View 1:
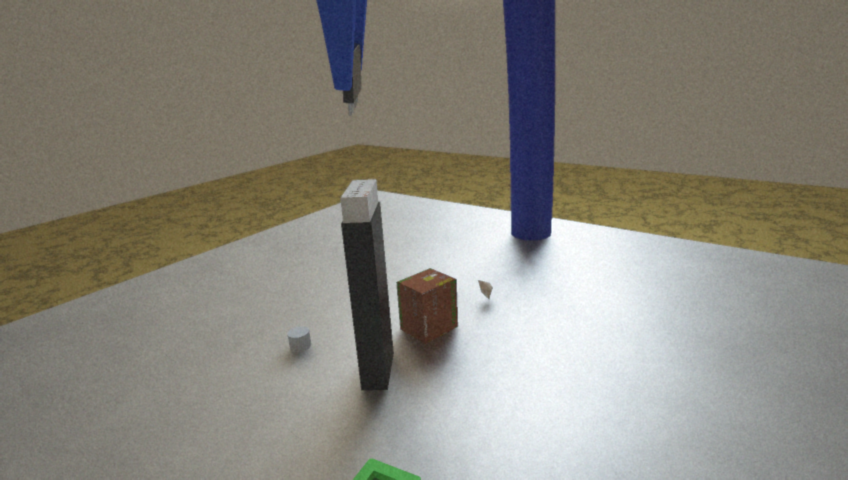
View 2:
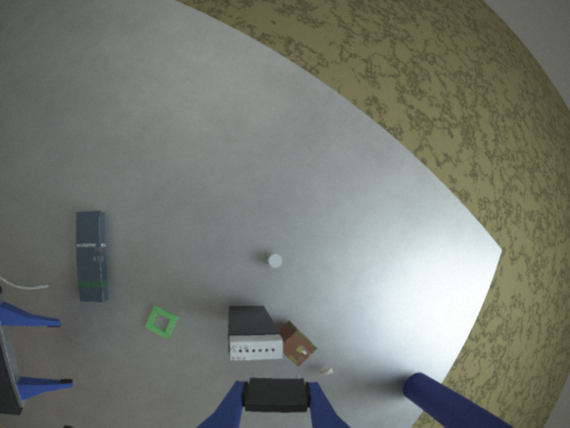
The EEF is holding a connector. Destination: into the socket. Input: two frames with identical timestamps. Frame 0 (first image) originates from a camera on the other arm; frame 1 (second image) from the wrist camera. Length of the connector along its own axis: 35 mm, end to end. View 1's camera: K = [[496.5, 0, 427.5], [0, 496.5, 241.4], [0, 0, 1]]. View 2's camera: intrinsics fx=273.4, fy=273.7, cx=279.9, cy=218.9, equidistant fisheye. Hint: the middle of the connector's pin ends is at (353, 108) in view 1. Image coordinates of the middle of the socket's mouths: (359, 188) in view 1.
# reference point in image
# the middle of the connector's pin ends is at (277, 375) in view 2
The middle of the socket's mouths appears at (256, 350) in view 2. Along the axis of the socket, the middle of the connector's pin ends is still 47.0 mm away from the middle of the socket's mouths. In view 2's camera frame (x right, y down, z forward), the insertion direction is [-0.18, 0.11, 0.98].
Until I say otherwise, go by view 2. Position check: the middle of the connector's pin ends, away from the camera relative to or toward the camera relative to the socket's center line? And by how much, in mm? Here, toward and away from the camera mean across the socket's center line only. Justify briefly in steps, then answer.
View 2: leading end at (277, 375), socket at (256, 350)
View 1: leading end at (353, 108), socket at (359, 188)
Let g be the gap along the axis, d the offset away from view 2's camera, and s the offset to the right in view 2
s ≈ 7.7 mm
In view 2 it looks 18.9 mm out along the axis: 0.36 g + 0.93 d - 0.04 s = 18.9
In view 1 it looks 47.5 mm out along the axis: 0.97 g + 0.02 d + 0.25 s = 47.5
Solving: g = 46.9 mm, d = 2.5 mm
=> Away, 2.5 mm
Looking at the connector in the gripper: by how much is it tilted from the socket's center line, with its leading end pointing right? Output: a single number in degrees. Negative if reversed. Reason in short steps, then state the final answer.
Leading end at (277, 375)
30 mm back along its center line: (276, 403)
If it were straight, that would be at (286, 399)
The difference has a component of 11.6 px left
At about 1.93 px/mm, that's 11.6 / 1.93 = 6.0 mm
Its tail end leans asin(6.0 / 30) = 12° that way, so its leading end points right
=> +12
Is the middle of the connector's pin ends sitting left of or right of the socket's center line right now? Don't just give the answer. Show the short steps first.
Leading end at (277, 375), socket at (256, 350)
Gap along the axis ≈ 47.0 mm
Pushed straight in, it lands at (267, 350)
Its miss has a component of 9.9 px right
Scale that way ≈ 1.29 px/mm
Offset = 9.9 / 1.29 = 7.7 mm
=> Right
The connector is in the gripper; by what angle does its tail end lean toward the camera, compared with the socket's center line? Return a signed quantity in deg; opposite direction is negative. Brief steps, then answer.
If it were straight, the connector would be seen about 28° from end-on
It's seen about 31° from end-on
Its tail end leans 31 - 28 = 3° away from the camera, so its leading end points toward the camera
=> -3
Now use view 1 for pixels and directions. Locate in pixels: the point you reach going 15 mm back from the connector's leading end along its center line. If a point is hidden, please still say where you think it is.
(352, 83)
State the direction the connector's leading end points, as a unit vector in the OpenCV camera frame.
[-0.03, 0.85, 0.53]
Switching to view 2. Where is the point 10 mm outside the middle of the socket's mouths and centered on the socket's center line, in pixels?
(257, 355)
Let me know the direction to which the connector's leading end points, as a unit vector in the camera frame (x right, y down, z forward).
[0.01, 0.03, 1.00]
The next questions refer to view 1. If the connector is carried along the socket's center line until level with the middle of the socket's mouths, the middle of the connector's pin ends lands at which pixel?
(361, 184)
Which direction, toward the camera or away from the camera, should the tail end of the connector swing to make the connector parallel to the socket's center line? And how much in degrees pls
Away, 11°
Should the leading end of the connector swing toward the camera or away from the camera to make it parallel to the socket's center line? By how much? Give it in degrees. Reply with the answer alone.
Toward, 11°
